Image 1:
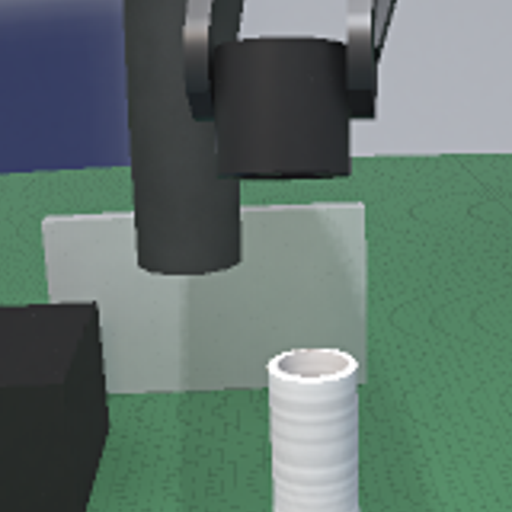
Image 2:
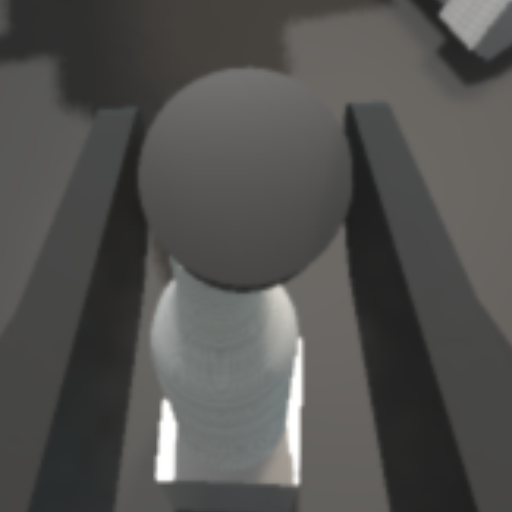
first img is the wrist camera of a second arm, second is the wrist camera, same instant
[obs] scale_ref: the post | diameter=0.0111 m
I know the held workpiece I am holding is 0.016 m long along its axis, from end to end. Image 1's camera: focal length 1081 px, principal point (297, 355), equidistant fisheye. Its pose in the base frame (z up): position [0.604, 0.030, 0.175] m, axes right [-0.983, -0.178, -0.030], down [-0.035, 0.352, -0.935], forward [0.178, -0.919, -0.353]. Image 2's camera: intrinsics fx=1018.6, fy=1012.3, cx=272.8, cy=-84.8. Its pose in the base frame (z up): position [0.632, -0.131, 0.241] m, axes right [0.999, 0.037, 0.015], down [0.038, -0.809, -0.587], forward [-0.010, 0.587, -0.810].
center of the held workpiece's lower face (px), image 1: (283, 177)
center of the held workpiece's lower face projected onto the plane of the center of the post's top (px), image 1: (289, 349)
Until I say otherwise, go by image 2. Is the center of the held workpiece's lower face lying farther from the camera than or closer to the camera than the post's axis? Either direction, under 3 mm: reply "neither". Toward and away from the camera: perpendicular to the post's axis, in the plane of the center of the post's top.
closer
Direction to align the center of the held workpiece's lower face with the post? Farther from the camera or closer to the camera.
farther
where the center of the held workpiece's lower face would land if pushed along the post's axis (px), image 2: (246, 271)
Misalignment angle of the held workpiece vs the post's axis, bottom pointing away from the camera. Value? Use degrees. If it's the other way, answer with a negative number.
13.7
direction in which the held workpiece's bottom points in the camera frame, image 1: [0.01, 0.99, 0.12]
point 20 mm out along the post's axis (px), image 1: (308, 205)
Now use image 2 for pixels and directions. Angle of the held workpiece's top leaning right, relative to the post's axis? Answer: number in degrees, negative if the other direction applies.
0.0
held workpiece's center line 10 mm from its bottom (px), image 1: (282, 96)
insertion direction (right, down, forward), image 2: [-0.01, 0.59, 0.81]
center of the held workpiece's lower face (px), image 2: (244, 197)
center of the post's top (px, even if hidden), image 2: (214, 229)
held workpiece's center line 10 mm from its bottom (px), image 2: (245, 182)
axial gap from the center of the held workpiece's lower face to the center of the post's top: 2.2 cm
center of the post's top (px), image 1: (312, 363)
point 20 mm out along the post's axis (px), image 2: (208, 159)
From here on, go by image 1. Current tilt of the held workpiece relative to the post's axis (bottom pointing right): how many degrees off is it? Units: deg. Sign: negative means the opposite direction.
-0.9
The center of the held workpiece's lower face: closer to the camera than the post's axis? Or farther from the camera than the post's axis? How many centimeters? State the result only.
0.5 cm farther
